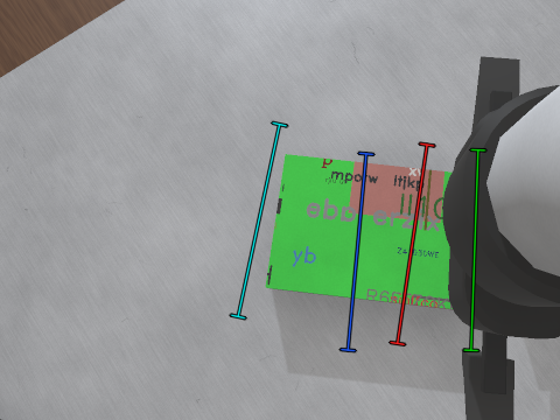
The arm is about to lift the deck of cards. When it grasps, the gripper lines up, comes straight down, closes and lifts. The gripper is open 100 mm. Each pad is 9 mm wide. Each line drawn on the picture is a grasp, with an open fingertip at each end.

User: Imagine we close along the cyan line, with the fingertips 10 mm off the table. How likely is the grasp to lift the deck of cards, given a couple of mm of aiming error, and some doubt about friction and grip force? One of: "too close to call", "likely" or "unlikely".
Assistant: unlikely
